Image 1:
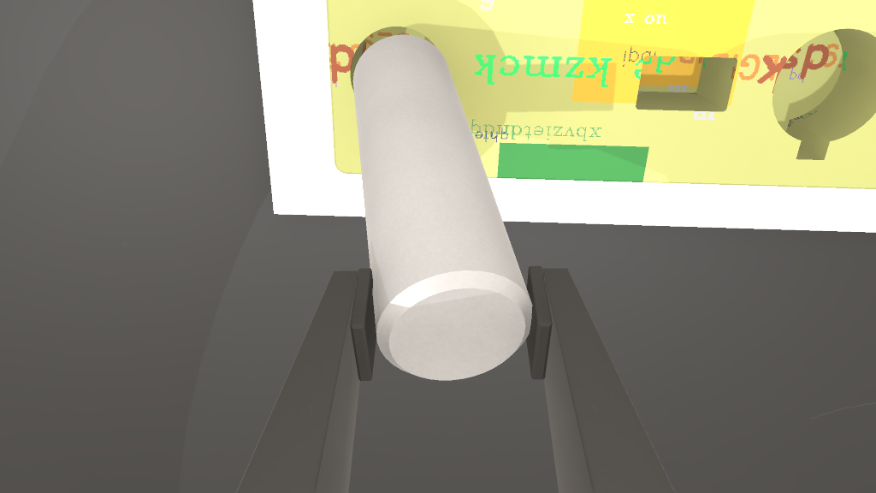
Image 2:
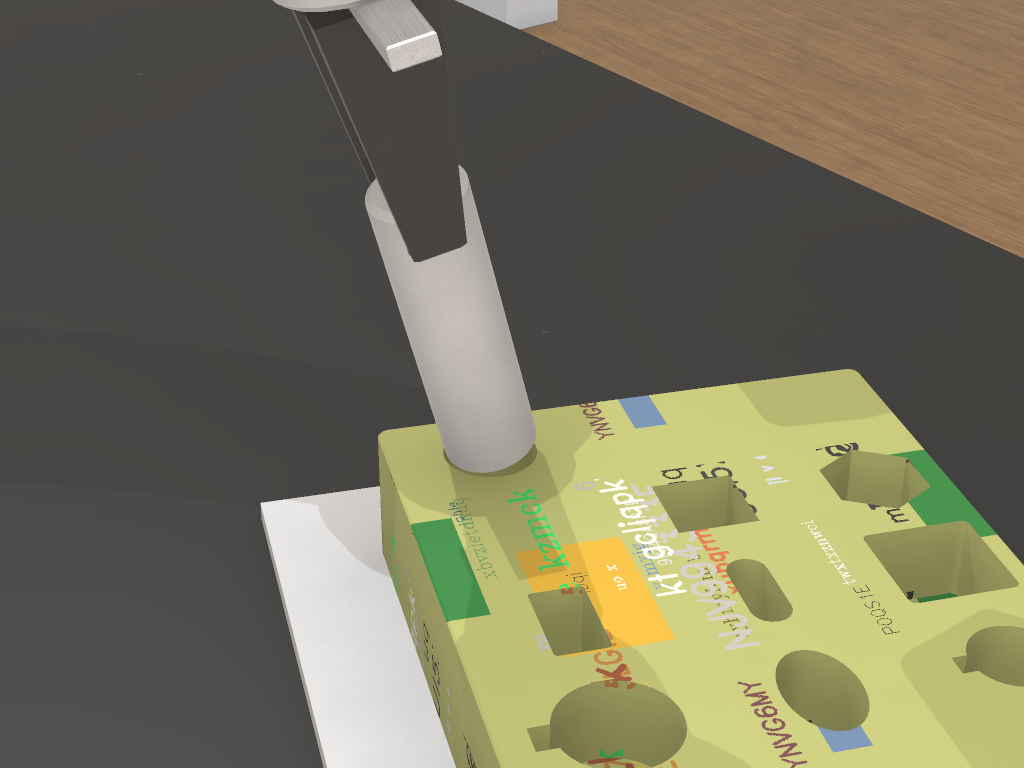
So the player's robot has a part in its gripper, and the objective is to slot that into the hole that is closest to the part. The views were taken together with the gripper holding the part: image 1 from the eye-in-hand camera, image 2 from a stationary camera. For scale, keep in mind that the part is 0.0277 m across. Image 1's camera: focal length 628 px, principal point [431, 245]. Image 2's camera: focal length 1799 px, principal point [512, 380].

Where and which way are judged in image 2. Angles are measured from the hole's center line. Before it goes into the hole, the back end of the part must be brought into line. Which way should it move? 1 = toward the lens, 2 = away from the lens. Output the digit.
2
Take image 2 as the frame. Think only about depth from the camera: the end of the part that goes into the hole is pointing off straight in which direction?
Away from the camera
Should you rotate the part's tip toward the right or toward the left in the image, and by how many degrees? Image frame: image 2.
Toward the left, 12°
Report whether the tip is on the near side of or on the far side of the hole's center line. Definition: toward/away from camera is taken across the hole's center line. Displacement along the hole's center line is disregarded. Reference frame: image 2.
Near side
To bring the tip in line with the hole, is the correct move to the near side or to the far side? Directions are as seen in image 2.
Far side
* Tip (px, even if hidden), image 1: [401, 78]
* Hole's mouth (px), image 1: [397, 76]
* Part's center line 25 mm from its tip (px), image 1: [410, 122]
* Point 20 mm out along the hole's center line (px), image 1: [391, 91]
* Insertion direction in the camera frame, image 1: [0.03, -0.44, 0.90]
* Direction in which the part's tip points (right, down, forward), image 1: [-0.14, -0.65, 0.75]
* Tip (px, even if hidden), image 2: [491, 442]
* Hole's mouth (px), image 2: [490, 451]
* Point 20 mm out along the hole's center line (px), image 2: [490, 393]
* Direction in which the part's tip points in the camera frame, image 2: [0.20, 0.71, 0.68]
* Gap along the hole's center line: 3.7 mm
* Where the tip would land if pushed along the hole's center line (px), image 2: [491, 453]
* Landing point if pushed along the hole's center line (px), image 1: [402, 76]
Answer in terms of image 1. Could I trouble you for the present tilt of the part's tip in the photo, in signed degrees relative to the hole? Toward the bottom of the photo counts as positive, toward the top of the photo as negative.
-15°
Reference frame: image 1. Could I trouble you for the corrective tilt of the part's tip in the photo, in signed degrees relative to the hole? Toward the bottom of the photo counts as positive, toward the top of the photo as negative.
+15°
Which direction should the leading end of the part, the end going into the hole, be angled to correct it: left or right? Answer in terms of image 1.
right
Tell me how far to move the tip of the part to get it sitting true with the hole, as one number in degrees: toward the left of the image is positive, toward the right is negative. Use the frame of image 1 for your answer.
-9°
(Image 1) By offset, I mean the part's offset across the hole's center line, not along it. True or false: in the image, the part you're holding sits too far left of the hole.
False
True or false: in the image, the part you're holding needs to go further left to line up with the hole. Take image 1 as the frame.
True
